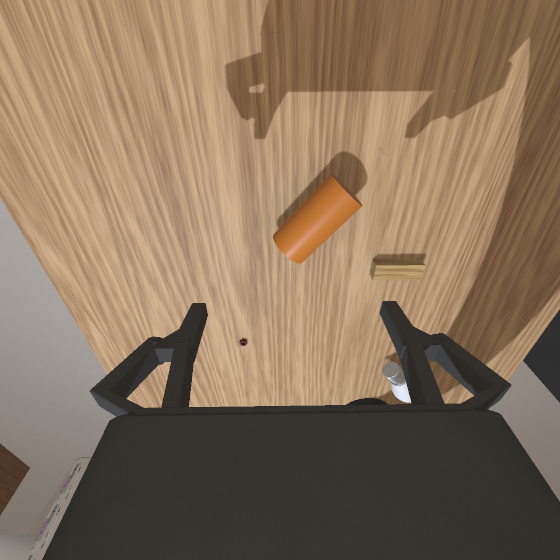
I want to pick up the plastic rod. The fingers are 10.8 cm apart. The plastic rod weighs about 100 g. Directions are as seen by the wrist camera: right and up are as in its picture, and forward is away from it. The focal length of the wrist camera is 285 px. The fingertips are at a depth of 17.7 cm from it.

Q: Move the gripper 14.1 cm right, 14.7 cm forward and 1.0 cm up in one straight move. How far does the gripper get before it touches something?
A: All the way
